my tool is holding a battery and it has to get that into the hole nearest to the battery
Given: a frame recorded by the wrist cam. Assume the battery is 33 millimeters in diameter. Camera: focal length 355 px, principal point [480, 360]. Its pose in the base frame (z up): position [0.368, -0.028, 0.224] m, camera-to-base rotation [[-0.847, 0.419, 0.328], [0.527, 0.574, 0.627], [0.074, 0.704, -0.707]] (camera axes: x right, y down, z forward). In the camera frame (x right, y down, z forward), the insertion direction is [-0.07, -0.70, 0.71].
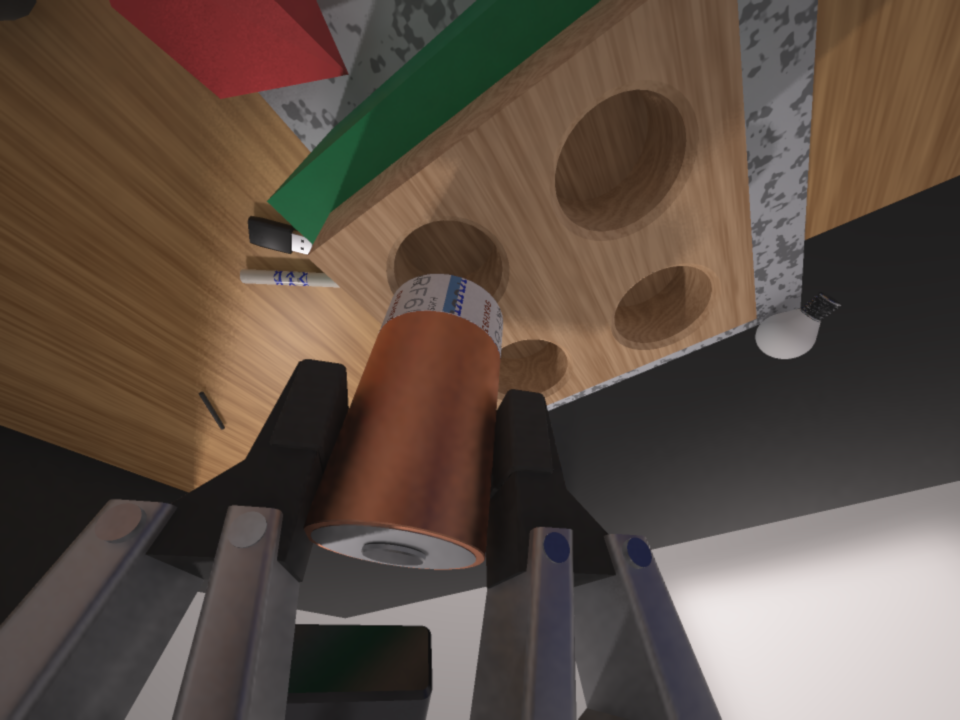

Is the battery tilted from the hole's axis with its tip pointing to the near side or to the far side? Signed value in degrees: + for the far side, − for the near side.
-5
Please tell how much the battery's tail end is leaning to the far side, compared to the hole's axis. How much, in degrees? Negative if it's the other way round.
5
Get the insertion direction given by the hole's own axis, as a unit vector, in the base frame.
[0.00, 0.00, -1.00]
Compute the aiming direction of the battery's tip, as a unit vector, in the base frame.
[-0.19, 0.02, -0.98]
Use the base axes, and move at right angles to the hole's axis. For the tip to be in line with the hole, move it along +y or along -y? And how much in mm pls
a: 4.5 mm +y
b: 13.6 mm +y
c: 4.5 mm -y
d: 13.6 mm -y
c
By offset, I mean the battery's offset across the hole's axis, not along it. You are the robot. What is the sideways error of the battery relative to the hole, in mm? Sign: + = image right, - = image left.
-0.9 mm
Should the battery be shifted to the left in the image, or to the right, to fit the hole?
It should be shifted to the right.
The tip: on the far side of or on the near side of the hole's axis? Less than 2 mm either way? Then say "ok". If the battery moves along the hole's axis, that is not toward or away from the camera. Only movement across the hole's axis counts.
far side
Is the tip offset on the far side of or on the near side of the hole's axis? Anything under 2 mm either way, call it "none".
far side
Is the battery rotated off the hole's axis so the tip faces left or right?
right
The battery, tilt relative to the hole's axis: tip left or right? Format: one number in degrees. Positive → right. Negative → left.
9
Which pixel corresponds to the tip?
[446, 320]
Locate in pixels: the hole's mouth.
[448, 276]
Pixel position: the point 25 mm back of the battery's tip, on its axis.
[431, 389]
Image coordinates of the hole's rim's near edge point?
[448, 223]
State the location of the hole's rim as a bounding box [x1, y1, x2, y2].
[393, 223, 502, 319]
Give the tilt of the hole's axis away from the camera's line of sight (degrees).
32
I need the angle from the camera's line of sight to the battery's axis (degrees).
45
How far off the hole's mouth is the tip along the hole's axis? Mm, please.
13.6 mm
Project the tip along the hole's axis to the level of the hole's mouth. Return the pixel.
[446, 293]
